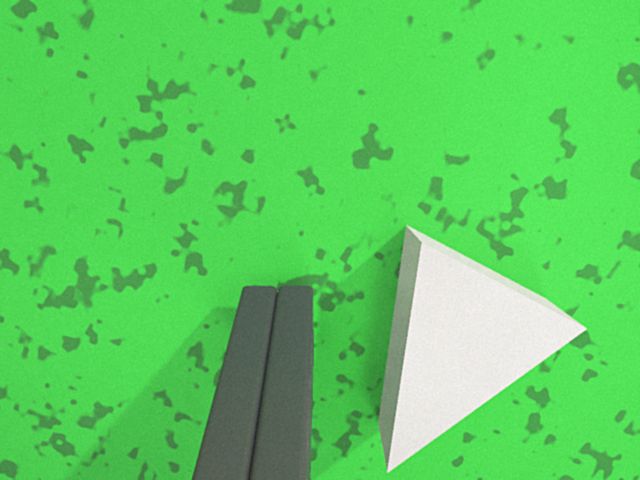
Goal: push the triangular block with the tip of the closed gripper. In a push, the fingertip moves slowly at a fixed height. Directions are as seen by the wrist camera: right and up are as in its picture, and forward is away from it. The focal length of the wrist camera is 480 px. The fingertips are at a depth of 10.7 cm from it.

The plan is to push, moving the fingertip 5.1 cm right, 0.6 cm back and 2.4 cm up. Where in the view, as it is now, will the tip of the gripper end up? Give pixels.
(519, 212)

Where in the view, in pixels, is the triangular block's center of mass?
(452, 334)

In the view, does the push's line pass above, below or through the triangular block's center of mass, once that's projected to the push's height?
Above it

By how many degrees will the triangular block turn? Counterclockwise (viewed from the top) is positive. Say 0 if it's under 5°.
-31

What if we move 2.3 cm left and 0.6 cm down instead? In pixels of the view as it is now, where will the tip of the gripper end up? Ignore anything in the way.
(177, 351)

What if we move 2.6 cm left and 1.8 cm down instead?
(160, 401)
